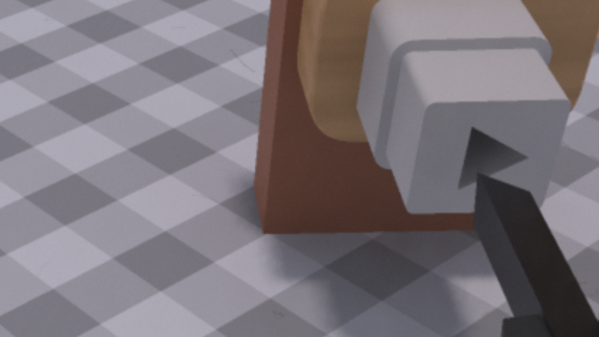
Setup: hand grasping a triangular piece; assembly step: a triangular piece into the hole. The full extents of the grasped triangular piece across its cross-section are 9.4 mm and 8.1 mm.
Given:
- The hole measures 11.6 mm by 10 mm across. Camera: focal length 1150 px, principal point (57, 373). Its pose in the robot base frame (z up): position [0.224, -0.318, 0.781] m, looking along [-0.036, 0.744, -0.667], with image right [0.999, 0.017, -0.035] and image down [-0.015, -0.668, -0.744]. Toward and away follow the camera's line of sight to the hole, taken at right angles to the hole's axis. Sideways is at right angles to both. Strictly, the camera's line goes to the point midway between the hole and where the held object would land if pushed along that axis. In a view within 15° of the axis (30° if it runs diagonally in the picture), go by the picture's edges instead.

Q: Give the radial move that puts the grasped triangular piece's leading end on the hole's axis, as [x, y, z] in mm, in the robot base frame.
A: [0.5, 0.0, 1.8]
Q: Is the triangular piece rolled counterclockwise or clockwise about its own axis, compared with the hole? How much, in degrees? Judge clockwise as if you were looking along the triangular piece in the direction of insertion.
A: Counterclockwise, 7°
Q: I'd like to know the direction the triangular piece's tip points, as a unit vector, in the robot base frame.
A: [0.00, 1.00, 0.00]
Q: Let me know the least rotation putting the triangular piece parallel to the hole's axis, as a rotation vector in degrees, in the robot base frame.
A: [0, 0, 0]
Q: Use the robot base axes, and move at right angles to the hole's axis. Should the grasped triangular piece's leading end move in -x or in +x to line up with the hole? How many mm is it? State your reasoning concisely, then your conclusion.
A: Move right ≈ 1.4 mm, along [0.85, 0.00, 0.53]
Move away from the camera ≈ -1.3 mm, along [0.53, 0.00, -0.85]
x: 1.4 × 0.85 + -1.3 × 0.53 = 0.5 mm
Final answer: +x, 0.5 mm
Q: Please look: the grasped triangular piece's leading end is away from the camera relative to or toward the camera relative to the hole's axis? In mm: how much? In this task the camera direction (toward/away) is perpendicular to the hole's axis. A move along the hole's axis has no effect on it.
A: Away, 1.3 mm
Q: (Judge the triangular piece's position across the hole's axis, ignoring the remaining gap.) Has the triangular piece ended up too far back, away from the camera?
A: Yes
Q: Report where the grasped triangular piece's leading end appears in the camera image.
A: (493, 196)
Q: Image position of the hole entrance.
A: (485, 158)
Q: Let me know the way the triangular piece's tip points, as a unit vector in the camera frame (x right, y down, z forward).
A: [0.02, -0.67, 0.74]
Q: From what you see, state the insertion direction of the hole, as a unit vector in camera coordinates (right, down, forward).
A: [0.02, -0.67, 0.74]
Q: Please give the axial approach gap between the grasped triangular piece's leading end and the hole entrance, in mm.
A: 7.8 mm
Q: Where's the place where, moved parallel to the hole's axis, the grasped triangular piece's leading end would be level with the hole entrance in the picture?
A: (480, 168)
